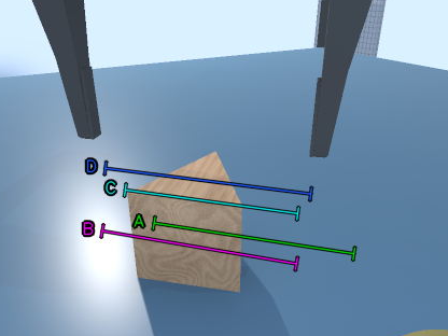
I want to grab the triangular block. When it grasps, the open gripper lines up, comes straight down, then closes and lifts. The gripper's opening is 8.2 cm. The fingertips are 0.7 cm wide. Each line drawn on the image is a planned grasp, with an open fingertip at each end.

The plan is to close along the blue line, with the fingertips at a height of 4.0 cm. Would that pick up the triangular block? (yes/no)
no
